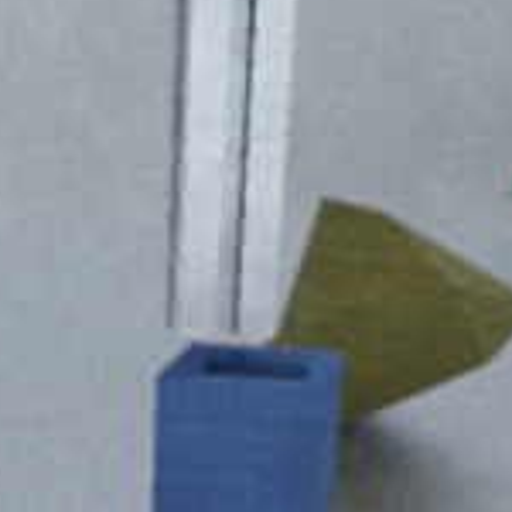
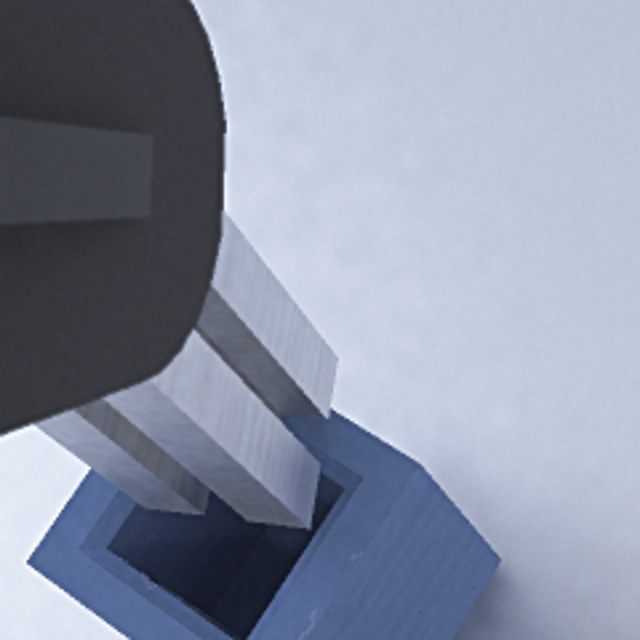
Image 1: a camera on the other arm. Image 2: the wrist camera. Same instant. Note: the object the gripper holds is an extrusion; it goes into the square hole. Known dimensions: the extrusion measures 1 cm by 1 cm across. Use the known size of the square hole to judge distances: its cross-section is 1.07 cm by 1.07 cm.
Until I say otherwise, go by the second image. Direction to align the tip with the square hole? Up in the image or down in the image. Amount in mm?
down, 3.6 mm
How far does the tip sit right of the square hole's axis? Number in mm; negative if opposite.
2.6
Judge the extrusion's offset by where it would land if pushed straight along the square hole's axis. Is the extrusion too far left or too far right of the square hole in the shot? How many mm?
Right, 2.6 mm
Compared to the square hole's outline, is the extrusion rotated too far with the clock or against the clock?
against
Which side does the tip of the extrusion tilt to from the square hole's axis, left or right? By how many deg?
left, 2°
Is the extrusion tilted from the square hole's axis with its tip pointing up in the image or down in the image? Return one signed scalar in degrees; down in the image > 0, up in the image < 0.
-1
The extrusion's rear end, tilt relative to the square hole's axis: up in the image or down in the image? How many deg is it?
down, 1°
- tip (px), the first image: (214, 329)
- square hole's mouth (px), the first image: (254, 363)
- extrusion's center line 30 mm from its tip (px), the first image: (230, 28)
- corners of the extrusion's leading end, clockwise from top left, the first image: (160, 322), (247, 321), (272, 336), (179, 337)
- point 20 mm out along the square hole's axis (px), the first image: (264, 171)
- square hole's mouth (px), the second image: (218, 514)
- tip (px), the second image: (241, 433)
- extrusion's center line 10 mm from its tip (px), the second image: (190, 382)
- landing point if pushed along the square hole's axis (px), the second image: (260, 450)
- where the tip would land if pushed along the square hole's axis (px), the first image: (213, 360)
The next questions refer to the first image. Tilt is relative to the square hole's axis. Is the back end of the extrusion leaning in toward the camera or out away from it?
away
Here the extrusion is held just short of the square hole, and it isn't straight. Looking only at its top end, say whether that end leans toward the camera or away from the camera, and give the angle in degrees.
Away from the camera, 3°
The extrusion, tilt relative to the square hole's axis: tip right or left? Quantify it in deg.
0°
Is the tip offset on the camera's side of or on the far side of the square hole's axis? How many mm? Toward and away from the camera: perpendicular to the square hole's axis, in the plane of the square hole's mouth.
far side, 0.7 mm
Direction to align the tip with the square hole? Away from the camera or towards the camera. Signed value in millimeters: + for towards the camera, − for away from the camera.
0.7
